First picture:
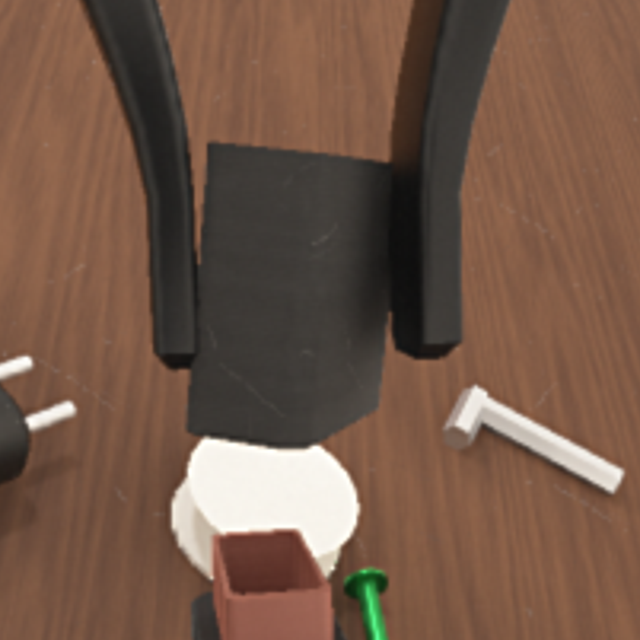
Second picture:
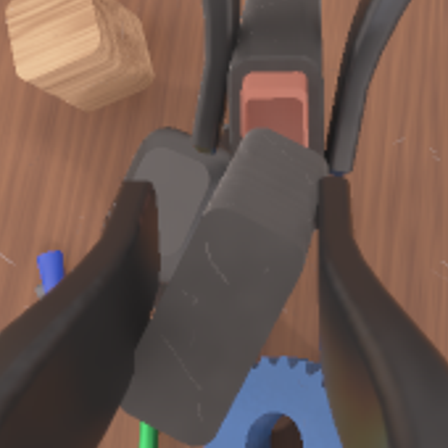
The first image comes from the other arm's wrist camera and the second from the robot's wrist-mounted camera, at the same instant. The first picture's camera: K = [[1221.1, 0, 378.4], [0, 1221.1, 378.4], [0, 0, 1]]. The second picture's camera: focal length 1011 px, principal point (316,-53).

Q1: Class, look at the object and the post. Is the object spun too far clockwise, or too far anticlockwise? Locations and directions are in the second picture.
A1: clockwise

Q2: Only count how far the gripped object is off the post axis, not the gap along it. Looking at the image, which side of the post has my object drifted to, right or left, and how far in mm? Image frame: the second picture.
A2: Left, 3 mm

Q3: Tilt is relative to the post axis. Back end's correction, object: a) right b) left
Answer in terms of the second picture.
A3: a

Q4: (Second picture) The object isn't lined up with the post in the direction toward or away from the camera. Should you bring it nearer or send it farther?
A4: Nearer

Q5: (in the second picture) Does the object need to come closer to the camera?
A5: Yes.

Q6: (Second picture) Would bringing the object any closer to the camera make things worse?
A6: No

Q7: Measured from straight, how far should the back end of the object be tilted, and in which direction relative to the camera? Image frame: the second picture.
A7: 3°, away from the camera

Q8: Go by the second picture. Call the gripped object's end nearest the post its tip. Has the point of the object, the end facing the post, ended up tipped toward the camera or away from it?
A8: Away from it

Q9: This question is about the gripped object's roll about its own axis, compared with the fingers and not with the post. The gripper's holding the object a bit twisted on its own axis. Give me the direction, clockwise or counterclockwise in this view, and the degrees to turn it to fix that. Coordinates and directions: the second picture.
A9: Counterclockwise, 27°

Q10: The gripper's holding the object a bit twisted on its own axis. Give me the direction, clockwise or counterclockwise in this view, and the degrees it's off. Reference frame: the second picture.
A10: Clockwise, 27°
